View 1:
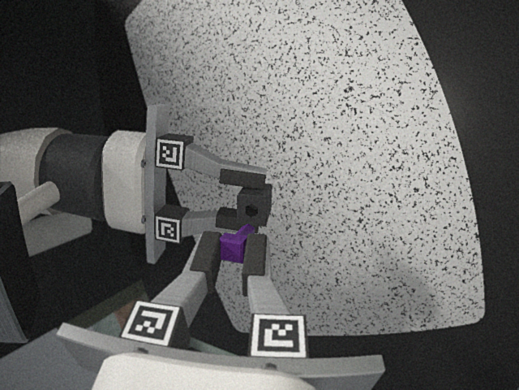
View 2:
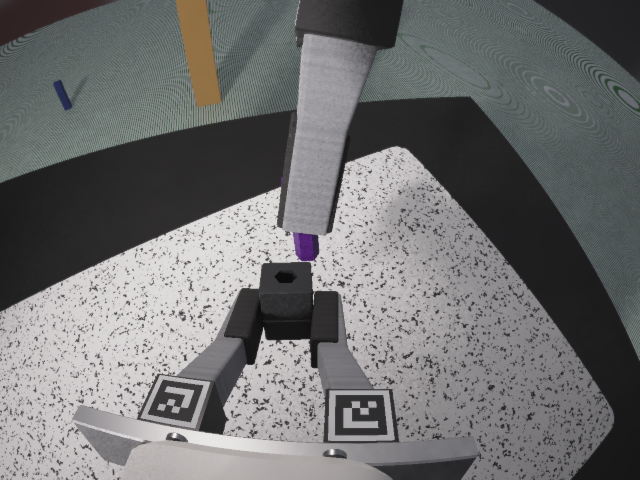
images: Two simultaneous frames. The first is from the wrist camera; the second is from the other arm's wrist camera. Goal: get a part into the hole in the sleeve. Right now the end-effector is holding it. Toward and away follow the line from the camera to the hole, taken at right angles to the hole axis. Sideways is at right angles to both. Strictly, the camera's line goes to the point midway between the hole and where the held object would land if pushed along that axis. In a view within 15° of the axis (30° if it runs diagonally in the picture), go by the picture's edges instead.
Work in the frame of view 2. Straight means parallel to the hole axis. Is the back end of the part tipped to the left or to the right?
left

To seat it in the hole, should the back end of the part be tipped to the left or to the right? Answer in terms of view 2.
right

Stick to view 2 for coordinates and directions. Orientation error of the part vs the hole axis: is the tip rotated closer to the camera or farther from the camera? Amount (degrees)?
6.2° farther

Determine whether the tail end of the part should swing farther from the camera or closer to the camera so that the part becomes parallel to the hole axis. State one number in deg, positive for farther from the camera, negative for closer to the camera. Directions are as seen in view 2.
6.2

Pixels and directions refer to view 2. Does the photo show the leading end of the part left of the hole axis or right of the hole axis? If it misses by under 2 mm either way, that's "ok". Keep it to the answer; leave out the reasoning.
right

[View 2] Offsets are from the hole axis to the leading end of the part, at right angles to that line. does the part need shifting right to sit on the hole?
no
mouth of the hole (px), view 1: (251, 210)
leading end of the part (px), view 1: (248, 230)
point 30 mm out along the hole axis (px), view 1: (239, 236)
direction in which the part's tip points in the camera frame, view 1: [0.24, -0.23, 0.94]
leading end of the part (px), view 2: (307, 254)
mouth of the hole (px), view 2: (285, 276)
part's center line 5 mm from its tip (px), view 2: (306, 242)
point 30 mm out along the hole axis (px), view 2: (281, 195)
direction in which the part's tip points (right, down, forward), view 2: [0.05, 0.76, 0.64]
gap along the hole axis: 8.9 mm
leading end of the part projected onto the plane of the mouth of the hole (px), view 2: (308, 275)
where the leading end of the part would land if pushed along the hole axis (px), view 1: (251, 223)

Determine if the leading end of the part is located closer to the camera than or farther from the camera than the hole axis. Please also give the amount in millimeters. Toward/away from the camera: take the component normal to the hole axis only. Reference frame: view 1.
6.8 mm farther

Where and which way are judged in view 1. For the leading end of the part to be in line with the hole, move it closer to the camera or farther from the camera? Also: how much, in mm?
6.8 mm closer

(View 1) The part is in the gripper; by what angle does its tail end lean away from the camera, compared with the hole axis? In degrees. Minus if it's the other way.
-1.5
